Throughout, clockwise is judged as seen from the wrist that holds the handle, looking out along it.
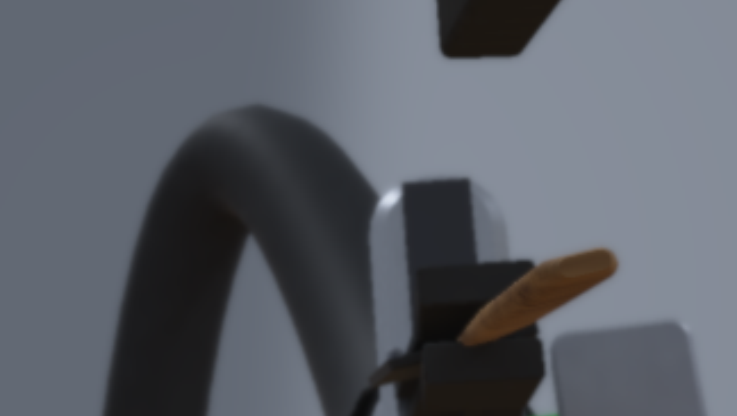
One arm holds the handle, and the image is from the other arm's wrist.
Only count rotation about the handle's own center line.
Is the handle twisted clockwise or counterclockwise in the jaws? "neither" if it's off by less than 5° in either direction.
clockwise
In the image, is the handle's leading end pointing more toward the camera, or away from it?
toward
